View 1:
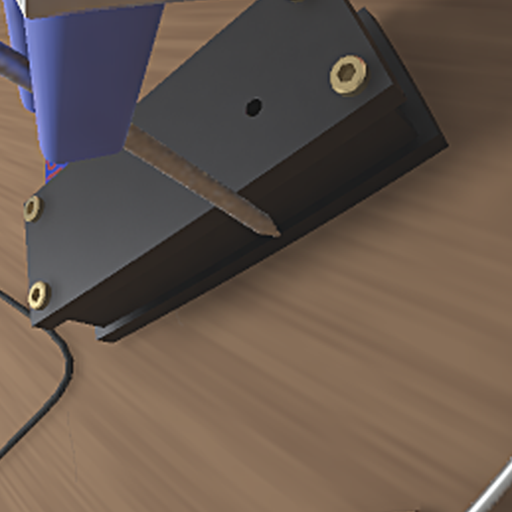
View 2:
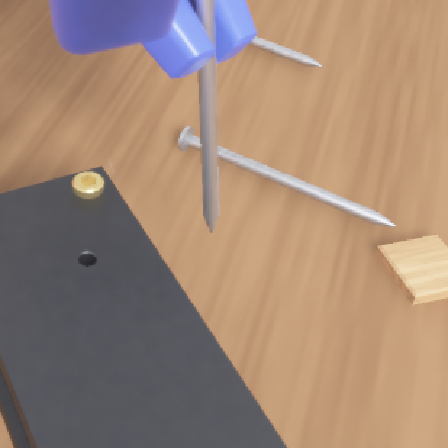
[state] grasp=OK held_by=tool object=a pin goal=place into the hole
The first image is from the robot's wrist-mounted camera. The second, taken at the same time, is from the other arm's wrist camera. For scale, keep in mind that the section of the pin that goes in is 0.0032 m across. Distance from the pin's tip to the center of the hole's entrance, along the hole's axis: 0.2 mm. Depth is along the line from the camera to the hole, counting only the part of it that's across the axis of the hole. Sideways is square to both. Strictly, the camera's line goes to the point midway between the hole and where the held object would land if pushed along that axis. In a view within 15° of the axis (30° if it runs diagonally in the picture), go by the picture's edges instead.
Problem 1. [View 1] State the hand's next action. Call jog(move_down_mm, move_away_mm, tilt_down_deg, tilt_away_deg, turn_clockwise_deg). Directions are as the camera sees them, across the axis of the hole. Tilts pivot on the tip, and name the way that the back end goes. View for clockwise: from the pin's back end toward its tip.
jog(-16.6, 19.5, 6, -2, 0)

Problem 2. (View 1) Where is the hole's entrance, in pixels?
(253, 107)

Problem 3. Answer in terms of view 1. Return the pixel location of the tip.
(279, 235)

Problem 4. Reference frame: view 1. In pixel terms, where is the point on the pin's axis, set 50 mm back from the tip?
(26, 73)

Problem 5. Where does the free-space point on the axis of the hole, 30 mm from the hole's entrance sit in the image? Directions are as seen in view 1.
(130, 30)

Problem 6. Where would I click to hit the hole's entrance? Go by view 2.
(87, 258)

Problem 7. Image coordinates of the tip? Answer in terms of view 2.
(211, 232)

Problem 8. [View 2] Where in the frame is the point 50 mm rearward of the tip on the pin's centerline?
(205, 8)

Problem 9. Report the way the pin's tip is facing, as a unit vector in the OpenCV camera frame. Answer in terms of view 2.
[0.11, 0.80, 0.59]

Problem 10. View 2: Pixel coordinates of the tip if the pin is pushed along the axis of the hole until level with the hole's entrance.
(211, 232)

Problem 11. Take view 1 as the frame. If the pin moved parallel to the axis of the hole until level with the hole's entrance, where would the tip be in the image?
(279, 235)

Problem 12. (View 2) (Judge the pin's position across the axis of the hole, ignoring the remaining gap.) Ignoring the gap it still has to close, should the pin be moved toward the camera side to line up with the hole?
Yes

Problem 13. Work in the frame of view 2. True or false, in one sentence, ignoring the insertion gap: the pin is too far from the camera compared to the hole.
True, it is too far from the camera.

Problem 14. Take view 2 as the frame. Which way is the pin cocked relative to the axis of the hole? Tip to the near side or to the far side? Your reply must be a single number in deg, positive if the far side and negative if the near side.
-0.9

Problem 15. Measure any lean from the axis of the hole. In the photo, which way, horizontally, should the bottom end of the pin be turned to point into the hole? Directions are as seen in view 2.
Left
